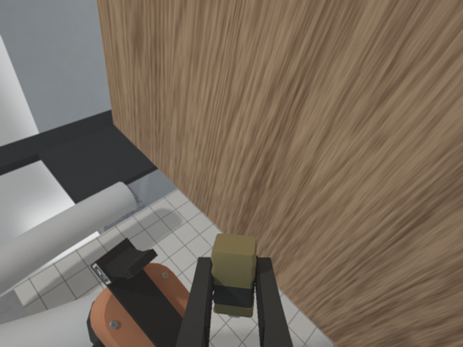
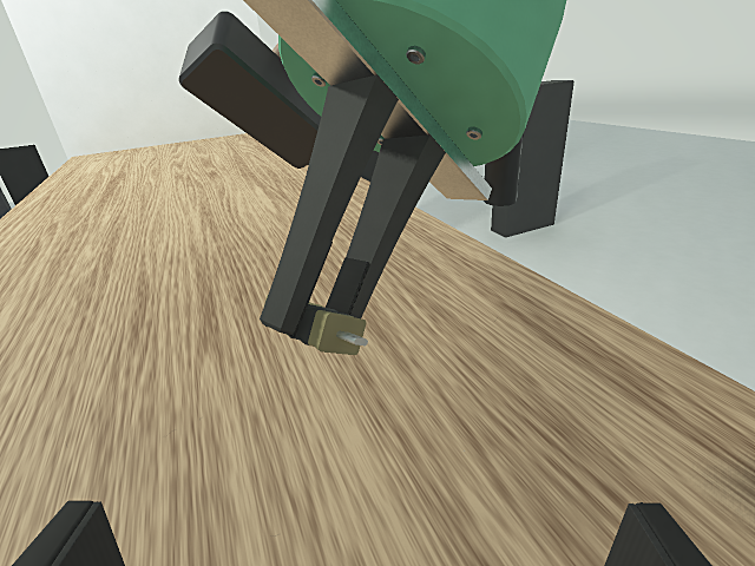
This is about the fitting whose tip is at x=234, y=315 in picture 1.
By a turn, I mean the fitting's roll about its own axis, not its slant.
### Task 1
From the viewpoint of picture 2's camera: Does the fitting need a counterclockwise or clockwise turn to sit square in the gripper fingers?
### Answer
clockwise
